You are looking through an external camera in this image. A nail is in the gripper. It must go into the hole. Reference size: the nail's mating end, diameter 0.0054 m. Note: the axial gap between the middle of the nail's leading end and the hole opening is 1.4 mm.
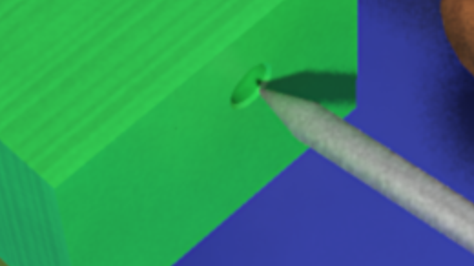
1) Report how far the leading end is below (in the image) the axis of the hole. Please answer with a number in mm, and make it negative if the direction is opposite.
-0.4
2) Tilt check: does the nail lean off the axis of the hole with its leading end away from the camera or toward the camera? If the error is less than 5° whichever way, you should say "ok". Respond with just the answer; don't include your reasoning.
ok
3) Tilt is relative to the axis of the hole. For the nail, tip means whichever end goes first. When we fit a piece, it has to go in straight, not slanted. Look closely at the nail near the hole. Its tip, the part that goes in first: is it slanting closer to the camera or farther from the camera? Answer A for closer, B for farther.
B
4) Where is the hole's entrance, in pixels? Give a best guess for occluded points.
(251, 86)
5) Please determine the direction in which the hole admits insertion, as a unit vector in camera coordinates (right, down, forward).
[-0.72, -0.63, 0.29]
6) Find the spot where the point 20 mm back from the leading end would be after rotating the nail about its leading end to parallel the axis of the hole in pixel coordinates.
(368, 181)
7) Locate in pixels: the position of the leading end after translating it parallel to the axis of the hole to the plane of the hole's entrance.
(253, 84)
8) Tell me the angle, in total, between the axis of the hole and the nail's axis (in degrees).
7
